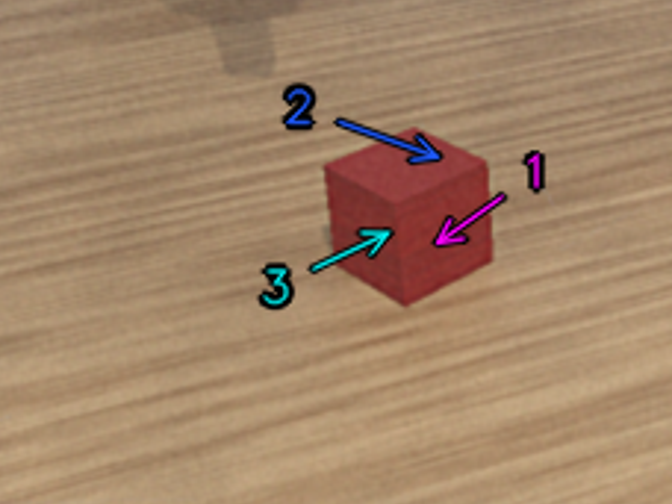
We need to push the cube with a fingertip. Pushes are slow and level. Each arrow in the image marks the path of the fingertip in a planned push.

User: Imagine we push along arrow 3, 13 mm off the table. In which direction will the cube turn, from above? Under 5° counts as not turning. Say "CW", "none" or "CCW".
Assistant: CW
